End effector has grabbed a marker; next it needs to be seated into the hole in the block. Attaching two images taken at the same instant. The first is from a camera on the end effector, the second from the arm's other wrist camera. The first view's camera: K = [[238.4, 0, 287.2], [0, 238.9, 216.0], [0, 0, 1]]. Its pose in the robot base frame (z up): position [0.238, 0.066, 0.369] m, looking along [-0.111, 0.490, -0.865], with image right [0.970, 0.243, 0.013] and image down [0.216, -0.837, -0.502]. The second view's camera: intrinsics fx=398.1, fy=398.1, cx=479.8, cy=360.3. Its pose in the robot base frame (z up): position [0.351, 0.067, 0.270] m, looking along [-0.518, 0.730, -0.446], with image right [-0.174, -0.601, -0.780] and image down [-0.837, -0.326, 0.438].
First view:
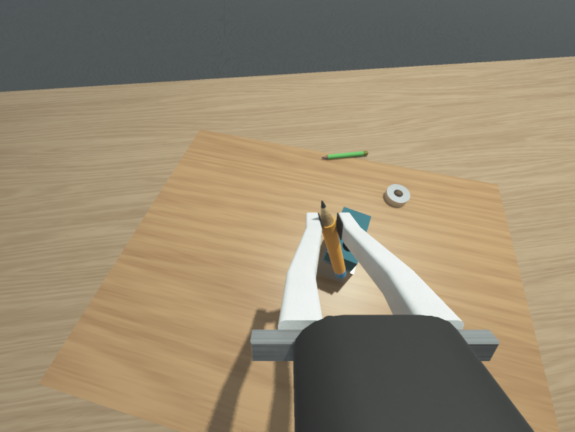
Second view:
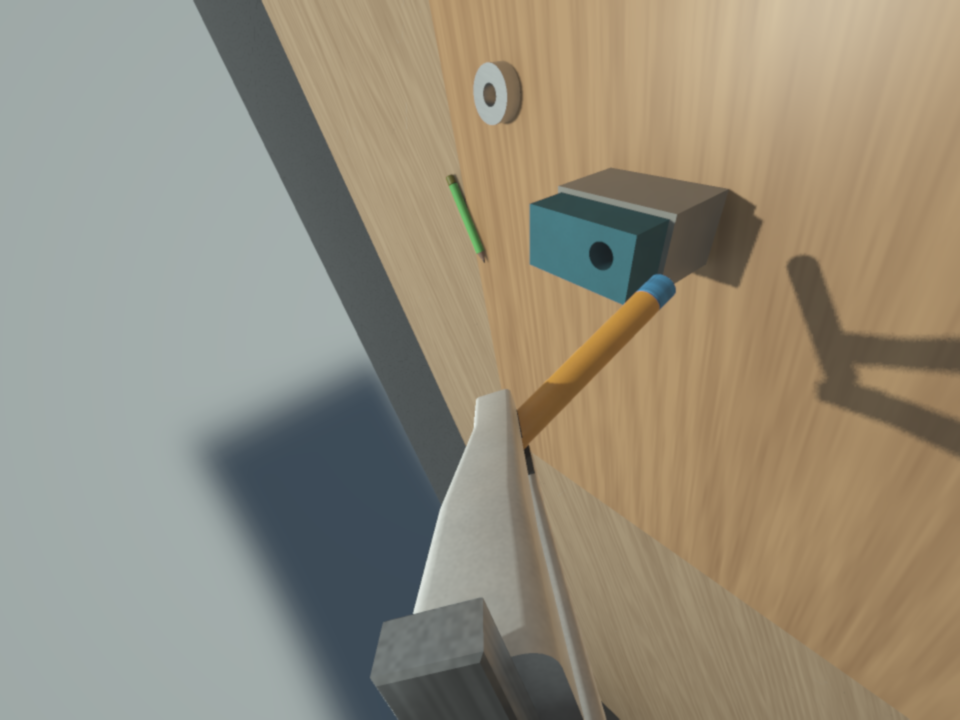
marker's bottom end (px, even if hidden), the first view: (340, 273)
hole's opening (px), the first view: (348, 245)
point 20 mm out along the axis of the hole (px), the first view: (353, 238)
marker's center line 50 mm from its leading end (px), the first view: (334, 251)
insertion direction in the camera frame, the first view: [-0.01, 0.50, 0.86]
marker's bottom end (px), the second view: (664, 284)
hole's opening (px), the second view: (600, 256)
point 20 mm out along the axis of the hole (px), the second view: (573, 269)
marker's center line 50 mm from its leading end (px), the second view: (586, 362)
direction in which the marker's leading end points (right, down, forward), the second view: [0.72, -0.66, 0.23]
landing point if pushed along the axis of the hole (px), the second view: (671, 280)
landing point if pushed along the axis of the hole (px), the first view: (339, 275)
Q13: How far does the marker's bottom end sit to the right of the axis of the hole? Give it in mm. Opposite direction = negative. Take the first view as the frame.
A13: -14.3
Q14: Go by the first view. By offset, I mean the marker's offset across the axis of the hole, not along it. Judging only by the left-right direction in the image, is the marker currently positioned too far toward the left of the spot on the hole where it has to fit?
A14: Yes
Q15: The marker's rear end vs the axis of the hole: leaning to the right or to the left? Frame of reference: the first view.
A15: left
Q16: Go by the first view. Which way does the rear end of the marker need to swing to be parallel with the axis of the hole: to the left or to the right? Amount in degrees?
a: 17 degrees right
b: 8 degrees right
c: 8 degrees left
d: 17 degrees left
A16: a
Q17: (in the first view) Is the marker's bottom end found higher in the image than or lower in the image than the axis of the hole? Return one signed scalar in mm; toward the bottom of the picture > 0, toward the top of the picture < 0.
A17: 34.1
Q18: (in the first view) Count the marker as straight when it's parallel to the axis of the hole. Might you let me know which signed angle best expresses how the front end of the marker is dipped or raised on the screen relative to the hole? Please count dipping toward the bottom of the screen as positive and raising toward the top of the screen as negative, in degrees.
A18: +7°
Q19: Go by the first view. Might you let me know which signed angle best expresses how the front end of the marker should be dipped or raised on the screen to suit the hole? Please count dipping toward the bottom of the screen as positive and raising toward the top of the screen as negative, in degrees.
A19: -7°
